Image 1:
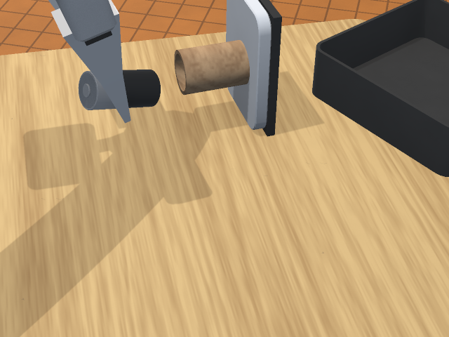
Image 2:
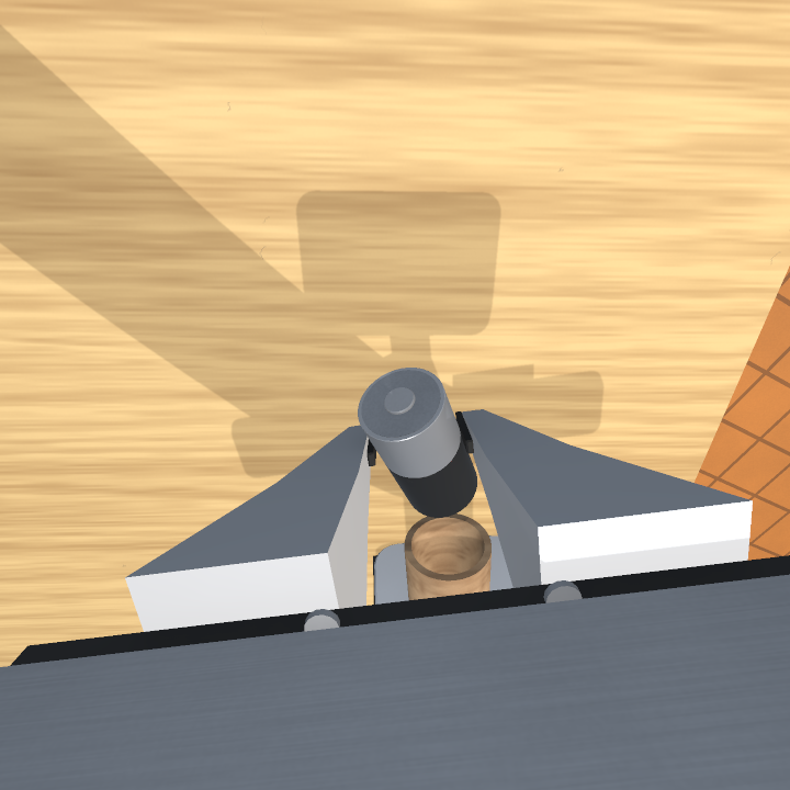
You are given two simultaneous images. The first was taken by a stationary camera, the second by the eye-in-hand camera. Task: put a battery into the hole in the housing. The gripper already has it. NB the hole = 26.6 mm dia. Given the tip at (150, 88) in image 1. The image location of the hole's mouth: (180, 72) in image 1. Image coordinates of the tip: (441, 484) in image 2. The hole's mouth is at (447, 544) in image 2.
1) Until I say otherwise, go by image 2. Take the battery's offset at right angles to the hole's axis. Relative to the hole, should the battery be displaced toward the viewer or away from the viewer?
Toward the viewer
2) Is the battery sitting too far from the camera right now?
Yes
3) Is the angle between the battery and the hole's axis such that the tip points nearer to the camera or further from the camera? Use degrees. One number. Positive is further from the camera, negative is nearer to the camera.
20
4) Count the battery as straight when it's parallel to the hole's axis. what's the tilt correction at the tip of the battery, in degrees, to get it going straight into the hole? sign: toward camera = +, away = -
+20°
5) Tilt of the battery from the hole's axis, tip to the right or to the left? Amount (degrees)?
13 degrees right
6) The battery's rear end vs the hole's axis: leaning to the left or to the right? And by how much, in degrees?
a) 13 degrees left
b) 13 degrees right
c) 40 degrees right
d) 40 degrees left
a
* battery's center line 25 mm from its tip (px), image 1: (119, 89)
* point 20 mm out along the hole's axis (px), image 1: (152, 77)
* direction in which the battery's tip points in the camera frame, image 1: [0.79, -0.09, 0.61]
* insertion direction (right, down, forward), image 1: [0.95, -0.19, 0.25]
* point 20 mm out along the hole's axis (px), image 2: (446, 504)
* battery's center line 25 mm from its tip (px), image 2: (423, 447)
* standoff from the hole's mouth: 21.8 mm
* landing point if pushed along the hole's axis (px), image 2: (442, 527)
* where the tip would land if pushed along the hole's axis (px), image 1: (180, 83)
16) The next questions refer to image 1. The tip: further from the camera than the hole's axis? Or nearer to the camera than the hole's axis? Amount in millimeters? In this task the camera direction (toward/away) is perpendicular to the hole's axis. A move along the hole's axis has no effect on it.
4.1 mm further
